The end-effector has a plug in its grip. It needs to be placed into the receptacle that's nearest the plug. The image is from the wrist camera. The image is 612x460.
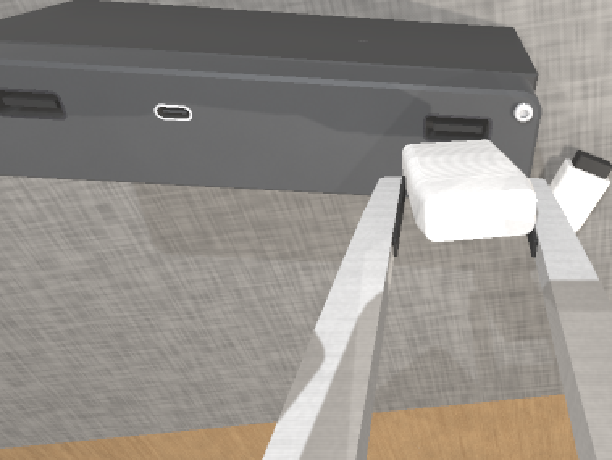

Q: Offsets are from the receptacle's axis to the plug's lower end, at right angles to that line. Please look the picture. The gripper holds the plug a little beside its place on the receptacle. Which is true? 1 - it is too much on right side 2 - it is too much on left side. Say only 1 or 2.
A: 2

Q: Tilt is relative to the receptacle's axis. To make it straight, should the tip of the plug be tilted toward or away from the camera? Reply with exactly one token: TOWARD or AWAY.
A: TOWARD

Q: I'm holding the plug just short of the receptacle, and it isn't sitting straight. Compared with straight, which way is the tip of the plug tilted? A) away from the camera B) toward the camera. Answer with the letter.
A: A

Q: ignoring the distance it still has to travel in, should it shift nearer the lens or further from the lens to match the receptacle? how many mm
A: nearer the lens, 1.3 mm

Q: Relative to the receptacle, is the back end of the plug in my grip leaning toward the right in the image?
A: Yes

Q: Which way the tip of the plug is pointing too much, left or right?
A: It points too much to the left.

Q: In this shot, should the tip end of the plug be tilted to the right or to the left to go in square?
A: It should be tilted to the right.

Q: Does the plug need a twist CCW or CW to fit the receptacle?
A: It needs a 3.3° twist CW.

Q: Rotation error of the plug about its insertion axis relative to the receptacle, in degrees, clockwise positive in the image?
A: -3.3

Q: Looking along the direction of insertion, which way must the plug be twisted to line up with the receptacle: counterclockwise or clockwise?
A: clockwise
